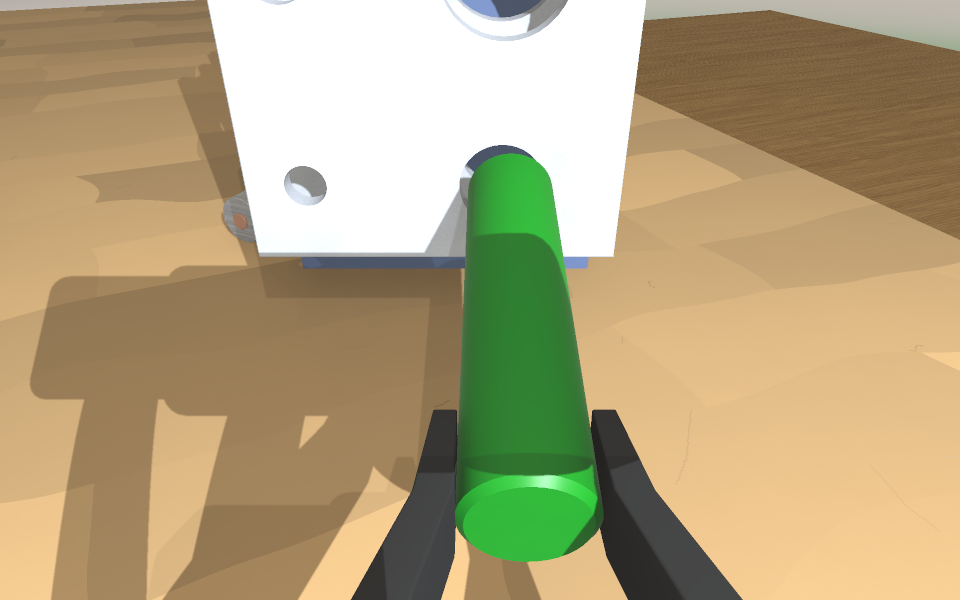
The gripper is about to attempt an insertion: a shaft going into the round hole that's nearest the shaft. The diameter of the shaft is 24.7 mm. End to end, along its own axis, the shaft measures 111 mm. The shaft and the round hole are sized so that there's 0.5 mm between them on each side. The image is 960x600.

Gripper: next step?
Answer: Swing the shaft's rear end 6 degrees toward the camera, pivoting on its tip. Shift the shaft 2.3 mm left and 0.6 mm away from the camera. Then push it straight in.
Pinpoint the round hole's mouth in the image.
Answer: (501, 186)
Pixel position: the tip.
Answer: (509, 189)
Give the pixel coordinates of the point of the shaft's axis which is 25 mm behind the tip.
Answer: (512, 236)
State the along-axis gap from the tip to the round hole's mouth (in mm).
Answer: 4.8
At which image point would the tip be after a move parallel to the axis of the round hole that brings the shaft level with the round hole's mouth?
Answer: (509, 183)
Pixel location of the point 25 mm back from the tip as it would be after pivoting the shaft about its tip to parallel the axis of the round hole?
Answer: (514, 227)
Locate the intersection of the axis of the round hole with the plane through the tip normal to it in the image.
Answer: (502, 192)
